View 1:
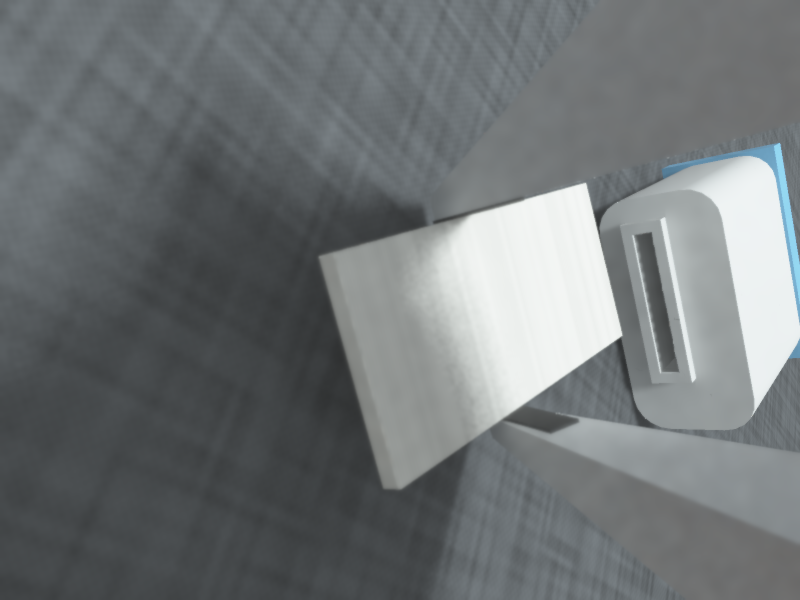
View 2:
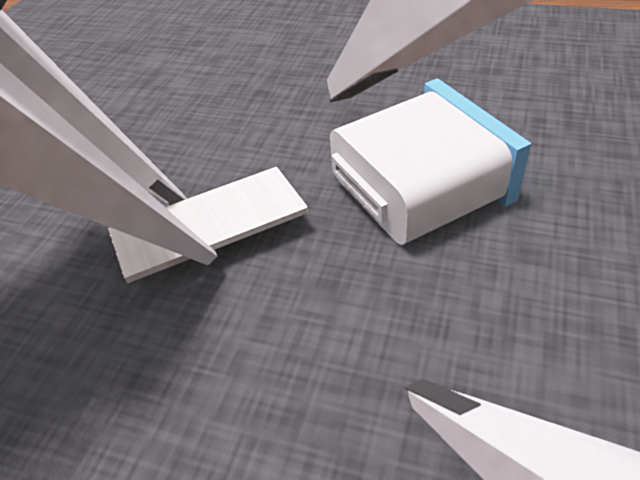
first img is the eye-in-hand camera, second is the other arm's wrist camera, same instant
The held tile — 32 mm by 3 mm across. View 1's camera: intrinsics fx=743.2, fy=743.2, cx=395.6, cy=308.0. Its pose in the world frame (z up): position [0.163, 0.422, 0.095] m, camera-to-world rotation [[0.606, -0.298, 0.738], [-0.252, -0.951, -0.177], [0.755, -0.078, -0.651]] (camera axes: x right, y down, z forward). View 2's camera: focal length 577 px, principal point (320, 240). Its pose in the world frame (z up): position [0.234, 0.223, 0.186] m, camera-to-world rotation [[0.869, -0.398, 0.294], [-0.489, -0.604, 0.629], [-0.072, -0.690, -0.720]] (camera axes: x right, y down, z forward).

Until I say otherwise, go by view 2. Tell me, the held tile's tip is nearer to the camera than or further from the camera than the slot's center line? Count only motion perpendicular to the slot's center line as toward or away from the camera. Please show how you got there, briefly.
View 2: tip at (291, 188), slot at (355, 188)
View 1: tip at (597, 261), slot at (656, 304)
Let g be the gap along the axis, d the offset away from view 2's camera, and s the offset downward in view 2
s ≈ -10.2 mm
In view 2 it looks 24.5 mm out along the axis: 0.92 g + 0.38 d + 0.01 s = 24.5
In view 1 it looks -14.1 mm across the axis (down is positive): -0.98 d + 0.18 s = -14.1
Solving: g = 21.6 mm, d = 12.5 mm
So: Further

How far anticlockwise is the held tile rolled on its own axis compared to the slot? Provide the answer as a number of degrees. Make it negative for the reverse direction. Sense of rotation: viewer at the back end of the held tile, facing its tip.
3

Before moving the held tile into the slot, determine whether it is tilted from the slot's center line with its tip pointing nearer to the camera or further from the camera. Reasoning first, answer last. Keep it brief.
If it were straight, the held tile would be seen about 73° from end-on
It's seen about 76° from end-on
Its back end leans 76 - 73 = 3° further from the camera, so its tip points nearer to the camera
So: Nearer
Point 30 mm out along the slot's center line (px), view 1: (603, 348)
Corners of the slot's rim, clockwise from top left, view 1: (633, 235), (650, 233), (678, 372), (660, 372)
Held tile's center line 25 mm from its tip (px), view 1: (539, 288)
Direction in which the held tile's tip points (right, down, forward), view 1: [0.62, -0.24, 0.75]
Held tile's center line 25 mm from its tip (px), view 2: (236, 209)
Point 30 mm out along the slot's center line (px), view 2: (291, 216)
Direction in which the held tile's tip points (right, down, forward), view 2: [0.89, -0.36, 0.26]
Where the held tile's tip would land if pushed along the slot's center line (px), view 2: (335, 170)
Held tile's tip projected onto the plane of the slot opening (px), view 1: (636, 237)

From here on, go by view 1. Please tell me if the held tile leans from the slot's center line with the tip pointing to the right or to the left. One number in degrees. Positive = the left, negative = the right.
-1
